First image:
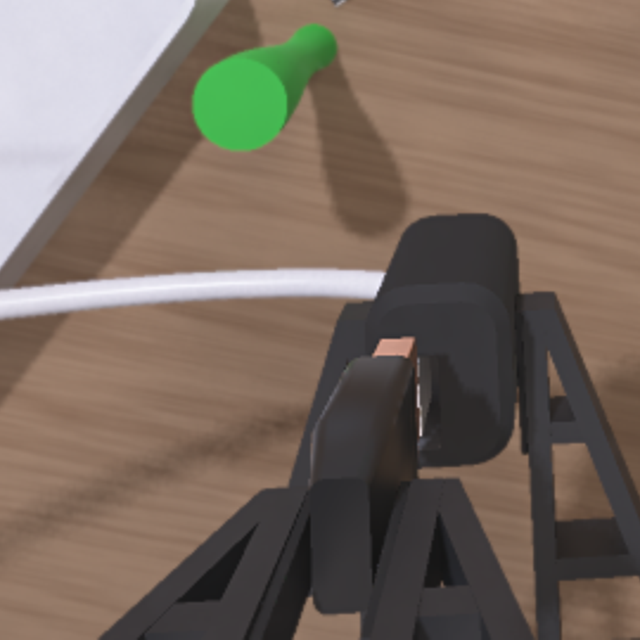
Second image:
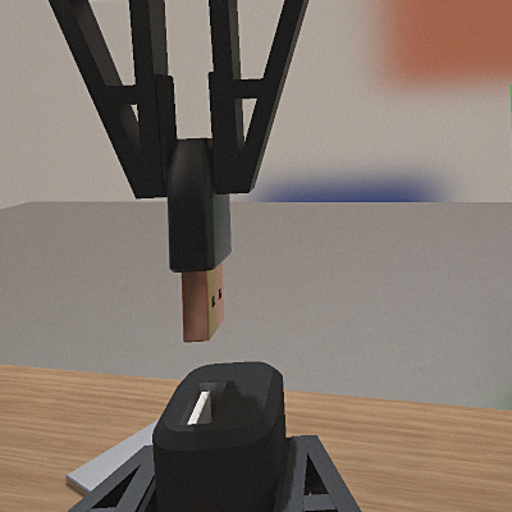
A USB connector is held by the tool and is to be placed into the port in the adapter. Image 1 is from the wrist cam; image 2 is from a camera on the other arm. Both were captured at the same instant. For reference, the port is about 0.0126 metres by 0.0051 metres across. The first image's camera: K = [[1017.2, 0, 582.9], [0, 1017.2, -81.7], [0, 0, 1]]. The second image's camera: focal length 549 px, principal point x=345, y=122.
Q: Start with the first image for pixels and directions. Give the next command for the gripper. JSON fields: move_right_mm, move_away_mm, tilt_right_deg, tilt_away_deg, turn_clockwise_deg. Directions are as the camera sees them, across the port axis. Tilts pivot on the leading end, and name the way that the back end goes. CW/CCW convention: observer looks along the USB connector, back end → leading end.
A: {"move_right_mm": 3.1, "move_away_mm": 6.3, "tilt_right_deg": 1, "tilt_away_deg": 5, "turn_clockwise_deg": 0}
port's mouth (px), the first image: x=420, y=403
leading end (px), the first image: x=399, y=387
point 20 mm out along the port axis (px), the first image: x=396, y=497
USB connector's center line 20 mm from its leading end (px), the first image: x=369, y=468
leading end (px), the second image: x=205, y=330
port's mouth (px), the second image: x=204, y=401
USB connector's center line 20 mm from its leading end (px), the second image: x=201, y=217
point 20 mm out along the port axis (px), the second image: x=196, y=283
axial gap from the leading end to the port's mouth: 9 mm
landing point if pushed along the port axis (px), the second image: x=208, y=380
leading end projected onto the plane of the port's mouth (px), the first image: x=410, y=352
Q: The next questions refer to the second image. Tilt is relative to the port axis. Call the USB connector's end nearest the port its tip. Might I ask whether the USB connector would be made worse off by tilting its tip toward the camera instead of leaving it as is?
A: Yes
